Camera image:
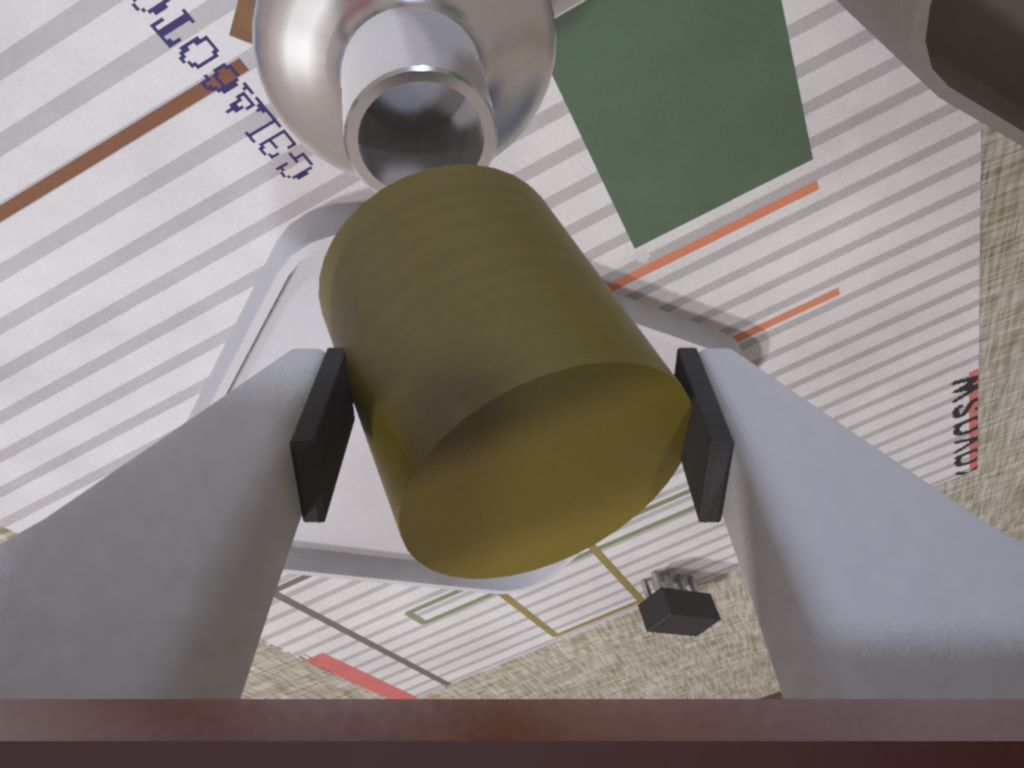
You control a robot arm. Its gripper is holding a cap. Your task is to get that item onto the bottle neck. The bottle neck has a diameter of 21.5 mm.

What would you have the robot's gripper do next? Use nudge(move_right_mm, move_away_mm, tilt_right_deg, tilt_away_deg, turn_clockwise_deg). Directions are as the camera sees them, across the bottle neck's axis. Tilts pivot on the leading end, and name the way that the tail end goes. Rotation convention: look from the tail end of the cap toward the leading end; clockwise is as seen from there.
nudge(0.0, 3.2, -13, 0, 0)

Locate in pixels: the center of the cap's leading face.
(442, 275)

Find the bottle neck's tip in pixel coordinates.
(422, 141)

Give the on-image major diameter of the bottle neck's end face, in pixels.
148 px

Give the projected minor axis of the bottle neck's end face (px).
132 px

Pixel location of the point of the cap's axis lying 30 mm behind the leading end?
(552, 480)

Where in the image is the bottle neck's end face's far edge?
(431, 202)

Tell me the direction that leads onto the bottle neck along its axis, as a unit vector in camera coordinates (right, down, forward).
[-0.15, -0.73, 0.67]

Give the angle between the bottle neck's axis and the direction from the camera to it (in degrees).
31 deg

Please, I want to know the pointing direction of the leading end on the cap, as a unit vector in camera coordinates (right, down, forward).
[-0.37, -0.67, 0.64]

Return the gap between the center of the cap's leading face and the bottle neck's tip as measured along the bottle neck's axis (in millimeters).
33.3 mm

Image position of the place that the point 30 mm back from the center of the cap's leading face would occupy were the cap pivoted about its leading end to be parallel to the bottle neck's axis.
(477, 500)

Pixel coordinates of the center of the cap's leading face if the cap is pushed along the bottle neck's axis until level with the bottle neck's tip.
(419, 120)
